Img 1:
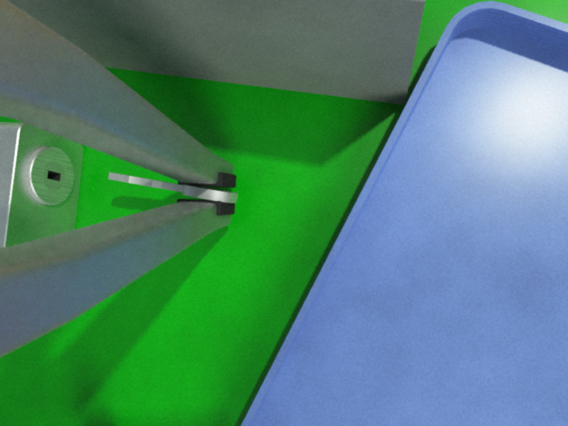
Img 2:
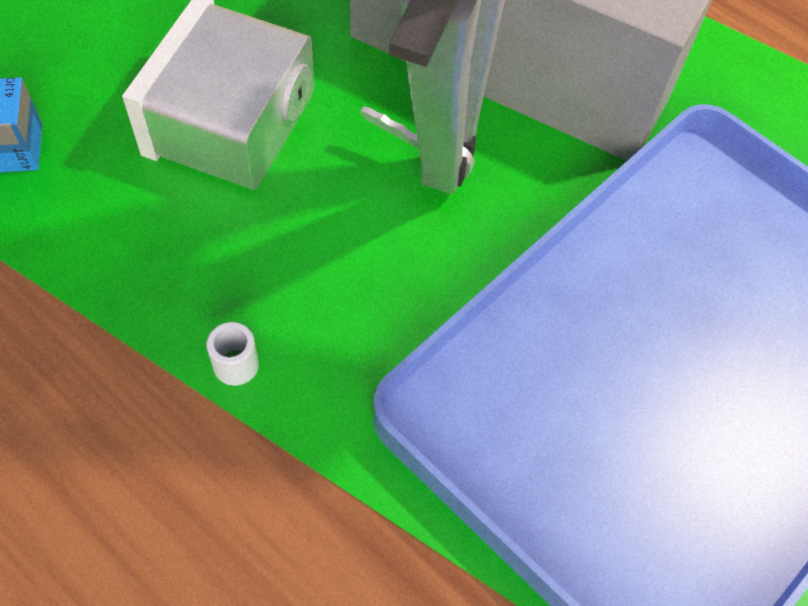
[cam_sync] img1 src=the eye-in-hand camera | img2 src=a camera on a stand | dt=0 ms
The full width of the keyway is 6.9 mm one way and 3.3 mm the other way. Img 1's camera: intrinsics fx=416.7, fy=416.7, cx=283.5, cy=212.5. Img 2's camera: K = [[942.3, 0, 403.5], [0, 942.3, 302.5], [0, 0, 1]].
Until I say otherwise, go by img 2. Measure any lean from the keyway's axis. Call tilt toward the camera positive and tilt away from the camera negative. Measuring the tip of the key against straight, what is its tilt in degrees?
+3°
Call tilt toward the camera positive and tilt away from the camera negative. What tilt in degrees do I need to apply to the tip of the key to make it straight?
-3°
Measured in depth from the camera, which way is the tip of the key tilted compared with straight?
Toward the camera
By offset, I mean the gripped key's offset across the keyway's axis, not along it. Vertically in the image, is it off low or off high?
High
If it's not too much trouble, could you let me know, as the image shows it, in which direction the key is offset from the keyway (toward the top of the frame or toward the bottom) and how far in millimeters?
Toward the top of the frame, 1.9 mm
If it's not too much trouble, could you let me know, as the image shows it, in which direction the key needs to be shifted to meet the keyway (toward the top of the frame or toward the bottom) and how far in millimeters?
Toward the bottom of the frame, 1.9 mm
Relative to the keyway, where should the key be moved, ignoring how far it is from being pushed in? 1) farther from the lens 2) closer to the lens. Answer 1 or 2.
1
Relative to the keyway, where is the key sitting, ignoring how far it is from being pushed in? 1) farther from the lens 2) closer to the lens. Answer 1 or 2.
2
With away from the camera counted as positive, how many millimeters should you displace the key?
1.1 mm
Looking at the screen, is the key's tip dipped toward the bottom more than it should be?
No
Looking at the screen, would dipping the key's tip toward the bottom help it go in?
Yes
